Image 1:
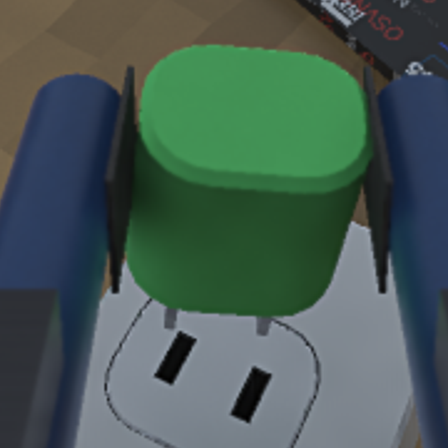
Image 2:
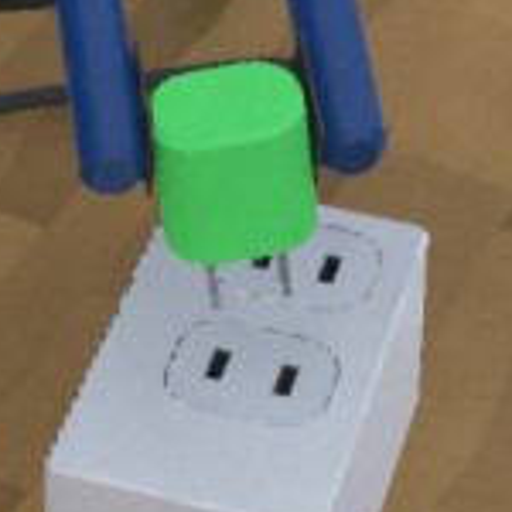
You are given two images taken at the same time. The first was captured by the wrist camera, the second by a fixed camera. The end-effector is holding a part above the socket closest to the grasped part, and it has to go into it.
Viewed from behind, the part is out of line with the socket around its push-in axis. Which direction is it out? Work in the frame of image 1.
Counterclockwise
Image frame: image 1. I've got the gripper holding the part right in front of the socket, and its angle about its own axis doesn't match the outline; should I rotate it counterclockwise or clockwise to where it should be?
Rotate it 26° clockwise.
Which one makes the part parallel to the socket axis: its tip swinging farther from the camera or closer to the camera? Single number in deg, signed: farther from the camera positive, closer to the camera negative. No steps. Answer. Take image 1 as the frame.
1
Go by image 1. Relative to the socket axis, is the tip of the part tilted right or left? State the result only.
left
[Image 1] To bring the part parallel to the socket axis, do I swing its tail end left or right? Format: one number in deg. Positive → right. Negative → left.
-8
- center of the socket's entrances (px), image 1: (213, 375)
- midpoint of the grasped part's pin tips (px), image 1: (215, 312)
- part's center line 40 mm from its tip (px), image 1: (254, 130)
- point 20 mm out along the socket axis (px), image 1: (210, 307)
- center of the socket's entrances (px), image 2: (251, 372)
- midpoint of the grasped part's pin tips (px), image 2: (249, 292)
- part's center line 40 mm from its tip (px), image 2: (226, 119)
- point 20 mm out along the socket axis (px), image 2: (254, 286)
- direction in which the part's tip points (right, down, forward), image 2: [0.14, 0.86, 0.50]
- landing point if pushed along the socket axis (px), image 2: (247, 372)
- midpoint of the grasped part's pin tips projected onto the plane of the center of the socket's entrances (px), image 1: (218, 376)
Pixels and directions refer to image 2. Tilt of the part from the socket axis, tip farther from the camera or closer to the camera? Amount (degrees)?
farther, 3 degrees
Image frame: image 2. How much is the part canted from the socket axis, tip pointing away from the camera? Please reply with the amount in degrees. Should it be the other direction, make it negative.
3
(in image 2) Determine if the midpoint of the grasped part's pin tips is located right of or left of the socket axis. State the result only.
left
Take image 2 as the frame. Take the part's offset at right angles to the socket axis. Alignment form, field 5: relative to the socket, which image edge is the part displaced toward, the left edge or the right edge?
Left edge
